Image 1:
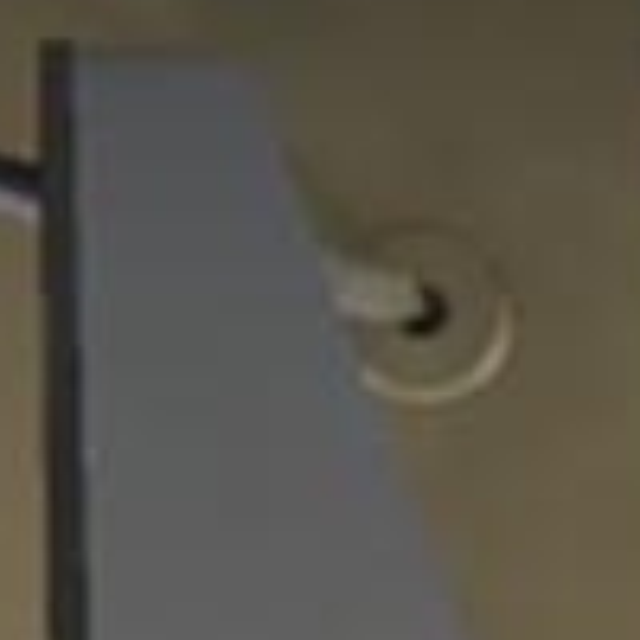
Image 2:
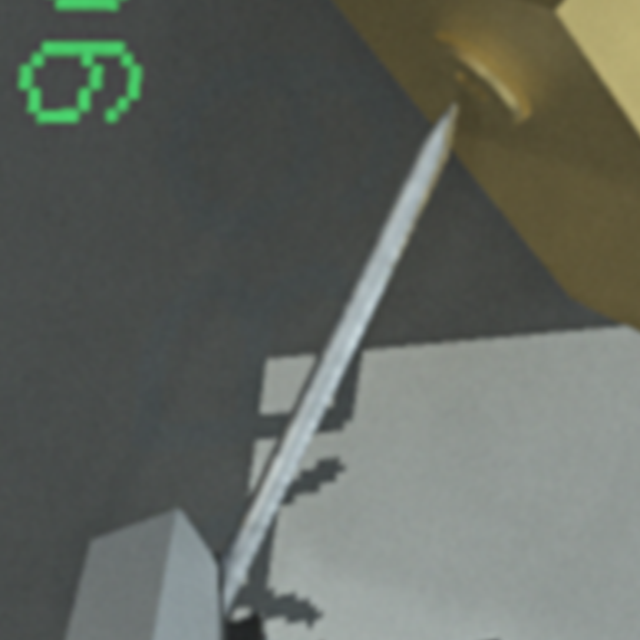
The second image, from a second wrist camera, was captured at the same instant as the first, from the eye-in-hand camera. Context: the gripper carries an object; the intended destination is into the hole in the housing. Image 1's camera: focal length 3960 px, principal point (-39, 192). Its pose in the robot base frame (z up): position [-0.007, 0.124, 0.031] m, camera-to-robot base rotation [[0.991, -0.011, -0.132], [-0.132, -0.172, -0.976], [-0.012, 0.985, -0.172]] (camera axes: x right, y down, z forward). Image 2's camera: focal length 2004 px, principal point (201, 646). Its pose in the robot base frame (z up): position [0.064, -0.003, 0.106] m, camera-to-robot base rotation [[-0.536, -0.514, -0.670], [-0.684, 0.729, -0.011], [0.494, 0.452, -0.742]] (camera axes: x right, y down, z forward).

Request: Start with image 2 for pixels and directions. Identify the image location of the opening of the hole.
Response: (472, 86)
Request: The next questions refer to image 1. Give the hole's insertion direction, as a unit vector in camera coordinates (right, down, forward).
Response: [0.20, 0.17, 0.96]
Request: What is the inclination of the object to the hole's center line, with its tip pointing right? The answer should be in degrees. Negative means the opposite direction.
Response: 19
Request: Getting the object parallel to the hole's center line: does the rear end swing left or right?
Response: Right
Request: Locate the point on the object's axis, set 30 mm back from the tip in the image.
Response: (73, 201)
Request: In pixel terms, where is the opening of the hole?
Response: (422, 312)
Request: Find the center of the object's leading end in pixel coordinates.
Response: (421, 306)
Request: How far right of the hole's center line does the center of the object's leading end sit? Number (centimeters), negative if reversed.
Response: 0.01
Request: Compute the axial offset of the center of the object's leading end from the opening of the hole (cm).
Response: 0.15 cm
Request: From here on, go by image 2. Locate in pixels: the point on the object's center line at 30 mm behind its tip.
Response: (247, 535)
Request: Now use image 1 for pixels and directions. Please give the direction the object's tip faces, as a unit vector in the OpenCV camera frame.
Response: [0.51, 0.15, 0.85]
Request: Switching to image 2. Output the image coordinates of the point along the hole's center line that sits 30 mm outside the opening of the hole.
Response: (158, 459)
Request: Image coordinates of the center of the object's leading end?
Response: (455, 104)
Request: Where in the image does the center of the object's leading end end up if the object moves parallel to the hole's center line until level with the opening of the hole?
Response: (471, 85)
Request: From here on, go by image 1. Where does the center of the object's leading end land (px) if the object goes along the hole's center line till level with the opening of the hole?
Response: (425, 312)
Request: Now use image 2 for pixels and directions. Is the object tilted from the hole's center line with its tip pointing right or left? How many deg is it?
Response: Left, 15°
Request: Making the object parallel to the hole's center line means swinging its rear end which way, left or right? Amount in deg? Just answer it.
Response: Left, 15°
